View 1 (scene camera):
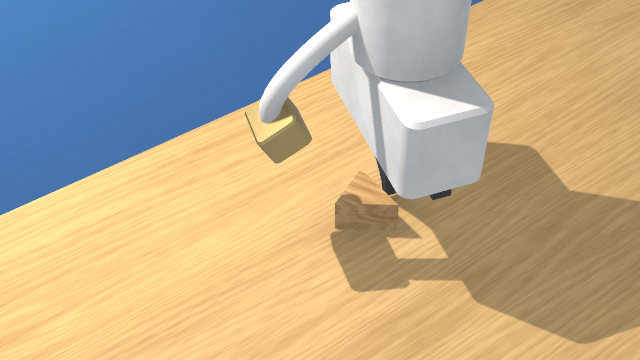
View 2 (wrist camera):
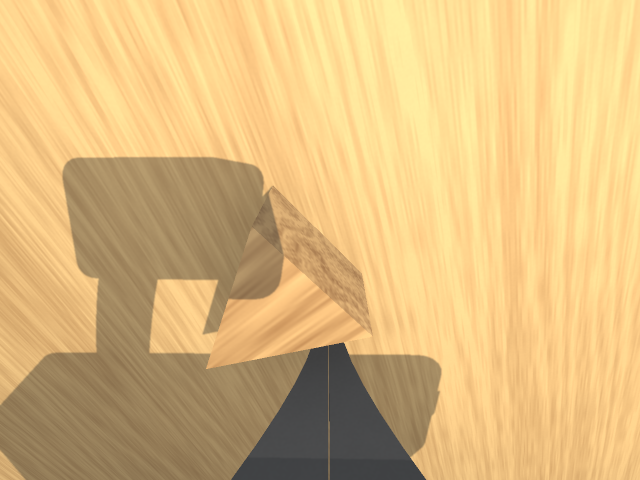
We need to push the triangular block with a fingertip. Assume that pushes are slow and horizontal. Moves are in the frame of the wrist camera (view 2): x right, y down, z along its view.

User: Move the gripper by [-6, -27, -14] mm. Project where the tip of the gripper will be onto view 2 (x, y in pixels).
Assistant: [309, 265]

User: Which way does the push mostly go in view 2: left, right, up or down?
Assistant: up

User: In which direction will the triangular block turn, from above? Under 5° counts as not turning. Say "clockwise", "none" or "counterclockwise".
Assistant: counterclockwise
